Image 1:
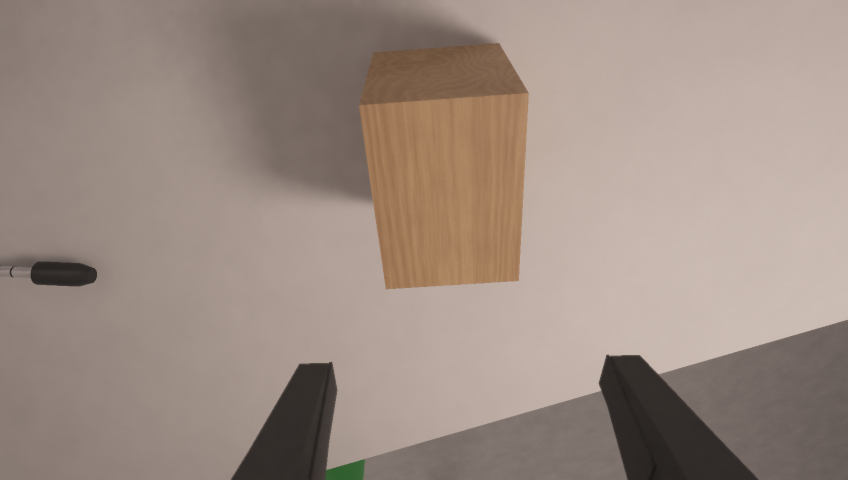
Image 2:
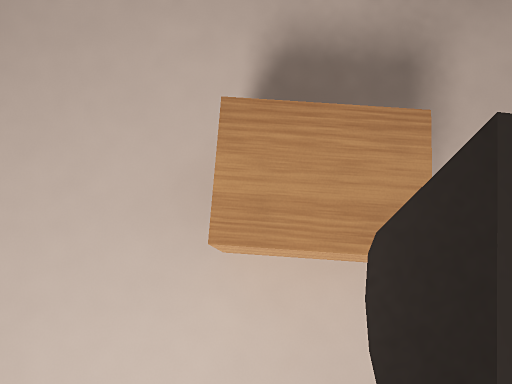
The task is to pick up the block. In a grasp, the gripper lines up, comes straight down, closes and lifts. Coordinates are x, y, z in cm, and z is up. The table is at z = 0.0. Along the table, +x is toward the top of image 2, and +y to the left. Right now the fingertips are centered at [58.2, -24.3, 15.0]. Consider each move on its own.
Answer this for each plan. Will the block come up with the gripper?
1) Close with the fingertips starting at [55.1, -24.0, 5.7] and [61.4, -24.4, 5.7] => Yes.
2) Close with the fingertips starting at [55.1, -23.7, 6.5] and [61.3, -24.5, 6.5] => Yes.
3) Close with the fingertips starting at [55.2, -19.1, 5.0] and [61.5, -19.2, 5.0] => No.
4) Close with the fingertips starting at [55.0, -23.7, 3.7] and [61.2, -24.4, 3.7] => Yes.
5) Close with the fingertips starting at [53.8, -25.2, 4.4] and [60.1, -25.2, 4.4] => No.
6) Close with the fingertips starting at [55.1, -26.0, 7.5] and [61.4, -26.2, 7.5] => No.
